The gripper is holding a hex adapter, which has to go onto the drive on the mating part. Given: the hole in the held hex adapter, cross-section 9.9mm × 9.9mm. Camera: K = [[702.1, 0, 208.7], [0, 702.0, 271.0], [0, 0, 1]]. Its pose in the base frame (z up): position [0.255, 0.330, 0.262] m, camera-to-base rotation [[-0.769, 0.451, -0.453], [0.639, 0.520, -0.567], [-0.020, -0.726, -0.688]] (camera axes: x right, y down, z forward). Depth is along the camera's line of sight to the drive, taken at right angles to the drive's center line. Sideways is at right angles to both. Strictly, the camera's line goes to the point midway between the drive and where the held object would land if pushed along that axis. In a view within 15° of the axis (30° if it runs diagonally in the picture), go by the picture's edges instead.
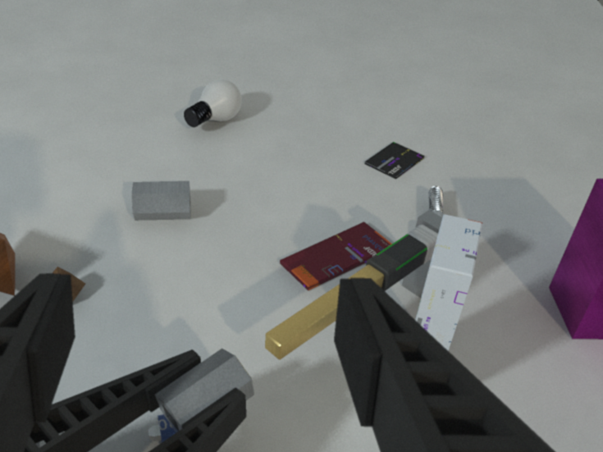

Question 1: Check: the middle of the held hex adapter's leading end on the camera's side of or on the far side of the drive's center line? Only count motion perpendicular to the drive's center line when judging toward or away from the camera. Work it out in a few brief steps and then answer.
Leading end at (238, 371), drive at (272, 347)
Gap along the axis ≈ 19.5 mm
Pushed straight on, it lands at (273, 346)
Its miss has a component of 1.7 px towards the camera
Scale that way ≈ 1.13 px/mm
Offset = 1.7 / 1.13 = 1.5 mm
Answer: Camera's side
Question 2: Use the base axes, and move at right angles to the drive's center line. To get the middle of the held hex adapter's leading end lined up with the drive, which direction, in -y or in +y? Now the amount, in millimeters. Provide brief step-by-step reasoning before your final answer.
Move down in the image ≈ -0.3 mm, along [0.00, 0.86, -0.51]
Move away from the camera ≈ 1.5 mm, along [0.00, -0.51, -0.86]
y: -0.3 × 0.86 + 1.5 × -0.51 = -1.0 mm
Answer: 1.0 mm -y
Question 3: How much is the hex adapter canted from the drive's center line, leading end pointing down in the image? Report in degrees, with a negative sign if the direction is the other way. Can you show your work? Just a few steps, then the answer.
Leading end at (238, 371)
30 mm back along its center line: (177, 414)
If it were straight, that would be at (179, 411)
The difference has a component of 1.1 px down in the image
At about 2.62 px/mm, that's 1.1 / 2.62 = 0.4 mm
Its tail end leans asin(0.4 / 30) = 1° that way, so its leading end points up in the image
Answer: -1
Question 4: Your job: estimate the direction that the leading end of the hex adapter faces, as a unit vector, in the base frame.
[-0.99, 0.07, 0.15]
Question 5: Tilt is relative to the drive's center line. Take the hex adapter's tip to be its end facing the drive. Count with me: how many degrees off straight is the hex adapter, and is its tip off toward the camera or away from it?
9 degrees, toward the camera.
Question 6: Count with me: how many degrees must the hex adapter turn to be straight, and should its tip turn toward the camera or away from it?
9 degrees, away from the camera.
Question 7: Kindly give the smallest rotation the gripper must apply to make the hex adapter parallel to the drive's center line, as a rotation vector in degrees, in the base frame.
[0, -8, 4]
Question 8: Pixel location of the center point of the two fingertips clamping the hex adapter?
(218, 382)
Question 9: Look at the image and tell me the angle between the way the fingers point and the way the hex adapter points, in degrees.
10
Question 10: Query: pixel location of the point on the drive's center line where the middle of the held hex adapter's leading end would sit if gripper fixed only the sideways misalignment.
(236, 371)
